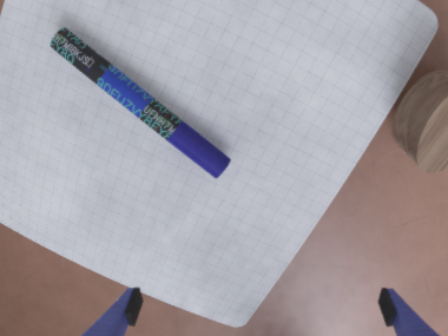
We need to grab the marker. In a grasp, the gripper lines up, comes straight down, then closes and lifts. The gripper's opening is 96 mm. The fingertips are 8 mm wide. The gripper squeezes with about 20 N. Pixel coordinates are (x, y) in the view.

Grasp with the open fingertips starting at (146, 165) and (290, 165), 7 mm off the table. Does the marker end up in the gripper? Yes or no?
No
